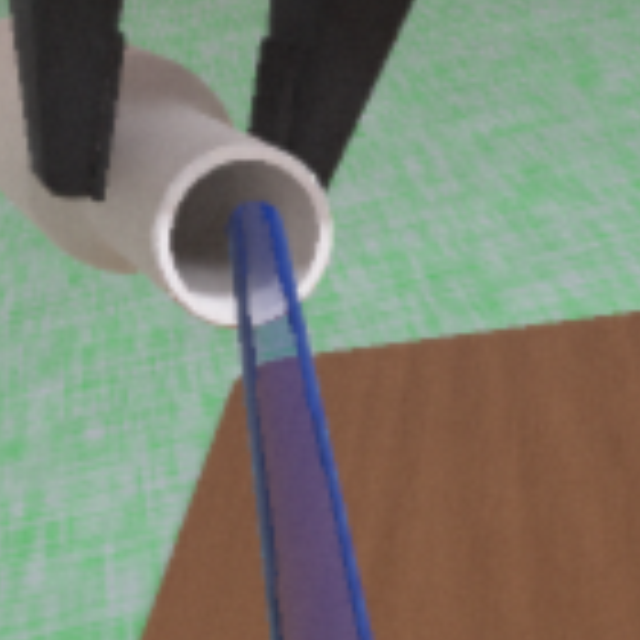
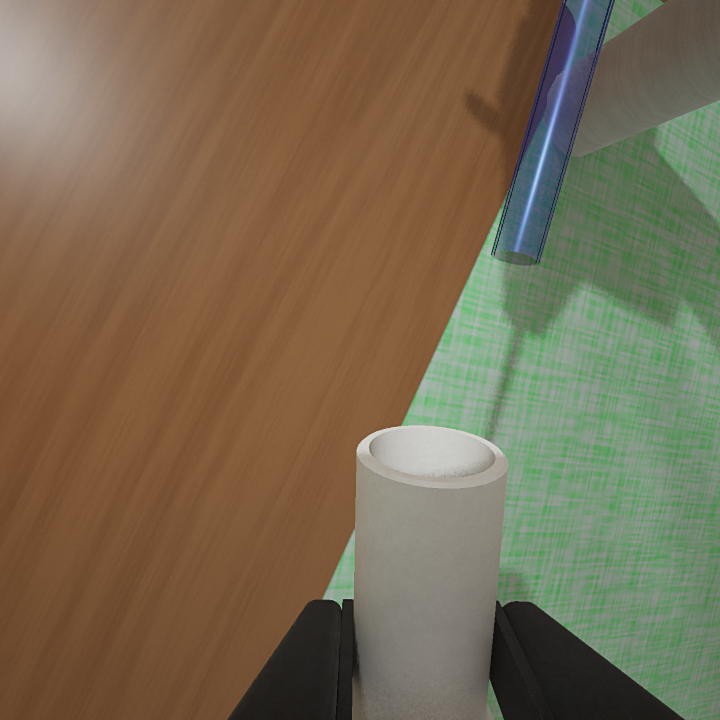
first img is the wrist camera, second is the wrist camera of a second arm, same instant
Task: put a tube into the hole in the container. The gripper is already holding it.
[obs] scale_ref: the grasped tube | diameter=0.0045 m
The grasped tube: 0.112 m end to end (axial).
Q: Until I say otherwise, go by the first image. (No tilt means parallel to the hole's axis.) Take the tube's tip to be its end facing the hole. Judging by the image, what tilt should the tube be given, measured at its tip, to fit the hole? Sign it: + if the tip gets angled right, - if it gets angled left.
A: -15°
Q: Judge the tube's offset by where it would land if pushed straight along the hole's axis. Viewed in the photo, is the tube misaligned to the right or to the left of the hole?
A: Left
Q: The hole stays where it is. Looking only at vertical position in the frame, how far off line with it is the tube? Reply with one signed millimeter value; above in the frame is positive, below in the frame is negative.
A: +5.0 mm
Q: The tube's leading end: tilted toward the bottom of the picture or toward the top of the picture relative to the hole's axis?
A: Up
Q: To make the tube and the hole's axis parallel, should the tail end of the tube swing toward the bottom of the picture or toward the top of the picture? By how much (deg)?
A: Up, 5°
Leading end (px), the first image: (255, 228)
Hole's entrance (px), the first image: (245, 237)
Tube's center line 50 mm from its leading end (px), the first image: (299, 503)
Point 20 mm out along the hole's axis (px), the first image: (318, 284)
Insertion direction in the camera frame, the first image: [-0.26, -0.04, 0.96]
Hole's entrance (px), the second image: (430, 449)
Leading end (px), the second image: (514, 258)
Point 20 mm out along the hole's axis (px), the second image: (440, 270)
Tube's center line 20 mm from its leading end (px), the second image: (575, 46)
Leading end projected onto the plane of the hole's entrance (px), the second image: (496, 466)
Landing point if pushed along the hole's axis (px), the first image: (185, 184)
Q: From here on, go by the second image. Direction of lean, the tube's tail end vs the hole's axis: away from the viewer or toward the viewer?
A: Away
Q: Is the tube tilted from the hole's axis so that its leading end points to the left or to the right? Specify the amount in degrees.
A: Left, 11°
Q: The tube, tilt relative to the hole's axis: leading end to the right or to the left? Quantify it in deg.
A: Left, 11°
